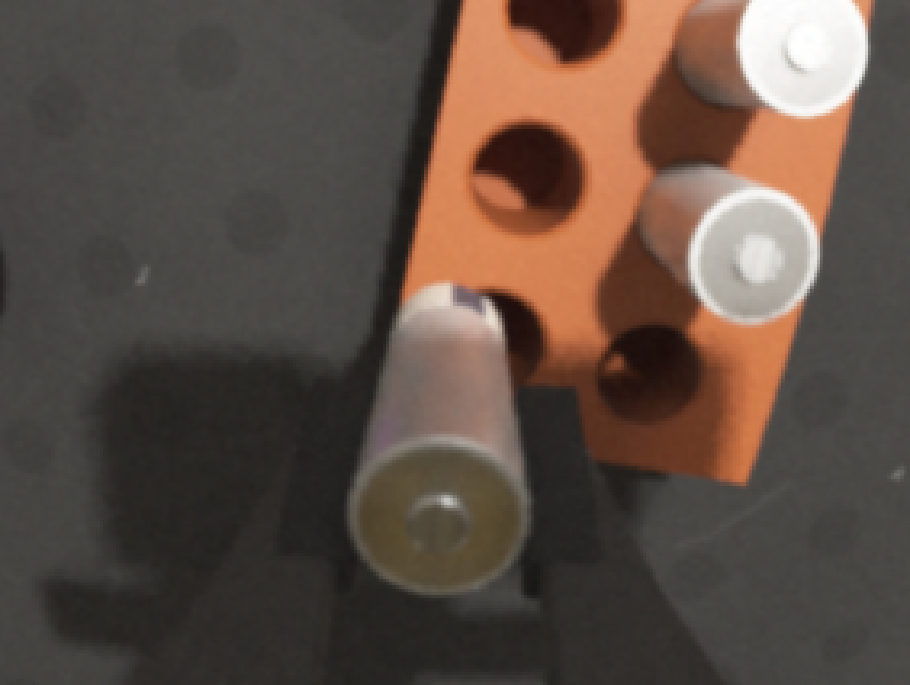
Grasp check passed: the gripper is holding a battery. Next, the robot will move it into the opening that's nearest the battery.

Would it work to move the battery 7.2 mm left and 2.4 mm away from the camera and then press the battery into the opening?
Not yet. That move goes the wrong way. Move the battery 7.2 mm right and 2.4 mm away from the camera. Then guide it straight in.

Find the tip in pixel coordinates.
(447, 335)

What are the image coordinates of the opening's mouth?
(490, 346)

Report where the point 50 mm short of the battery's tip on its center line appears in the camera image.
(441, 460)

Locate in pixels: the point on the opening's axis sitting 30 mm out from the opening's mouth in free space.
(497, 410)

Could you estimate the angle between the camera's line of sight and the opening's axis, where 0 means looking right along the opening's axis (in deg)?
18°

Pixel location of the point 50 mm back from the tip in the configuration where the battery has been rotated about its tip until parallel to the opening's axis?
(441, 460)

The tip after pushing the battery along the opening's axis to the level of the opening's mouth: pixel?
(447, 334)
